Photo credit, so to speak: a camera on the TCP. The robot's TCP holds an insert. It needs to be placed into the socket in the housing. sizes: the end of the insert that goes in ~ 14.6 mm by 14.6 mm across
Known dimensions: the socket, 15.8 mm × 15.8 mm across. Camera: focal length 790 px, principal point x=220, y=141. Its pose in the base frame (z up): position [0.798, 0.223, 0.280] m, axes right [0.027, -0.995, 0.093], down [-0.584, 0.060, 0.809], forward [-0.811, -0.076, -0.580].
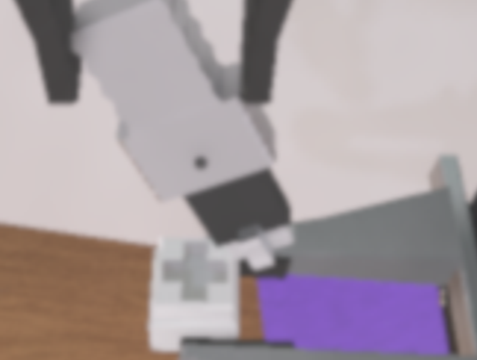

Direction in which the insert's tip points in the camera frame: [0.42, 0.72, 0.55]
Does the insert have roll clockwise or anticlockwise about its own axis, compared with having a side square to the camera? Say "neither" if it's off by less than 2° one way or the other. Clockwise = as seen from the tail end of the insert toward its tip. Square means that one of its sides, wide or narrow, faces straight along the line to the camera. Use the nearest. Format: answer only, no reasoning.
Clockwise
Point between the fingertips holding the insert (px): x=161, y=82
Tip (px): x=264, y=244
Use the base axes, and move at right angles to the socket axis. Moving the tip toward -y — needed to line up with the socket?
No
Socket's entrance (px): x=195, y=270
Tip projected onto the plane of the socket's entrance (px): x=260, y=270
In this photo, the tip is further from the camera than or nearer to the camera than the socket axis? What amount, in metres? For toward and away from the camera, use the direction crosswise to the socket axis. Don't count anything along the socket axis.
Further, 0.0013 m
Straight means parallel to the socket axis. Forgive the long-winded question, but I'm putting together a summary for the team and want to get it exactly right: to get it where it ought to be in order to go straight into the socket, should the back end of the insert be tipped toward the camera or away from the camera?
Toward
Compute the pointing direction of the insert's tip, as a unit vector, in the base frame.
[-0.86, -0.42, 0.30]
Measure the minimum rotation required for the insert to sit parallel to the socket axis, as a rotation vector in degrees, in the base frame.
[-1, -17, -25]
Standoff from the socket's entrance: 0.0127 m
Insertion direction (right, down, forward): [-0.02, 0.60, 0.80]
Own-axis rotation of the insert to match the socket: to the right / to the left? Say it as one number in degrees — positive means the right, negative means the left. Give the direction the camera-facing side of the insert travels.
-2
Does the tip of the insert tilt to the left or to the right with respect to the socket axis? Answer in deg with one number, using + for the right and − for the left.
27
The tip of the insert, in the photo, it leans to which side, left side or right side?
right
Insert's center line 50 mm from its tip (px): x=161, y=74
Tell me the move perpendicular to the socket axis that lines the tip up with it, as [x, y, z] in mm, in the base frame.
[0.0, 15.6, -1.2]
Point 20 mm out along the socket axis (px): x=195, y=227
